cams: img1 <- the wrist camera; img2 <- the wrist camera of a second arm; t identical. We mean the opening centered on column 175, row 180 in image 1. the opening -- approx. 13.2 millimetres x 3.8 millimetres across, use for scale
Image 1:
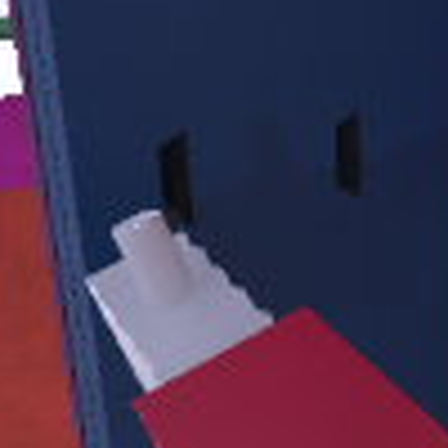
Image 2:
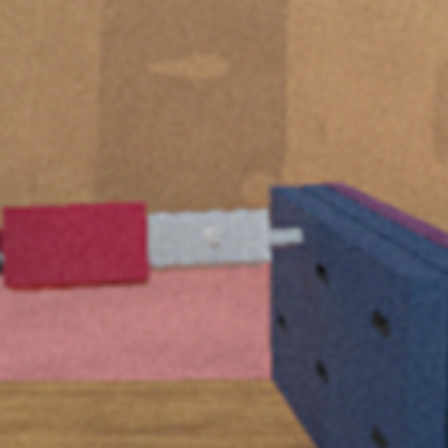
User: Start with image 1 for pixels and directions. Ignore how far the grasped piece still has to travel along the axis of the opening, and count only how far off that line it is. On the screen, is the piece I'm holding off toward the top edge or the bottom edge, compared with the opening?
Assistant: bottom
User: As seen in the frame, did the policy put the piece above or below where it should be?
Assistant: Below
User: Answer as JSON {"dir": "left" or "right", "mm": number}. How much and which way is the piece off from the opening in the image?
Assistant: {"dir": "left", "mm": 6.6}
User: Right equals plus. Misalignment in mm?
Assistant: -6.6 mm
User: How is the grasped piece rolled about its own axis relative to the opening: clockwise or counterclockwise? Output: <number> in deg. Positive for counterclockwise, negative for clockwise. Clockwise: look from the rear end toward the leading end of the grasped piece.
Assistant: 18
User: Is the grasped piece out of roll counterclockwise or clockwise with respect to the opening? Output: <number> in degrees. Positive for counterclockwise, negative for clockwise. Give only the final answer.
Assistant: 18
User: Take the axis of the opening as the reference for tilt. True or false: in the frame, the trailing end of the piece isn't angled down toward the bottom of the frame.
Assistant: False
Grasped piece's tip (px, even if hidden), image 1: [145, 292]
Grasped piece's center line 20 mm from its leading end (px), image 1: [198, 356]
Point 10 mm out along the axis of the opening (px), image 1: [202, 201]
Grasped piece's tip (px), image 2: [297, 238]
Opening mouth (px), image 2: [321, 272]
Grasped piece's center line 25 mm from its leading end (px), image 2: [199, 242]
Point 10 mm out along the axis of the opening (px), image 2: [281, 275]
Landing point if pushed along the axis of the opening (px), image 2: [308, 237]
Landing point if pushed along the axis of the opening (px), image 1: [139, 285]
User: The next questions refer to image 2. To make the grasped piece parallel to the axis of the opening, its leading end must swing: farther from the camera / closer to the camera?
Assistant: Farther
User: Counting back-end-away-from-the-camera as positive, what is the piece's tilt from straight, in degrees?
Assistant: 2 degrees
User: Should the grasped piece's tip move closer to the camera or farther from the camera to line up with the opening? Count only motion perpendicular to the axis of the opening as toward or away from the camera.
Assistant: Closer
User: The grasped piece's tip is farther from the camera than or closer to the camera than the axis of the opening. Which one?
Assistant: Farther
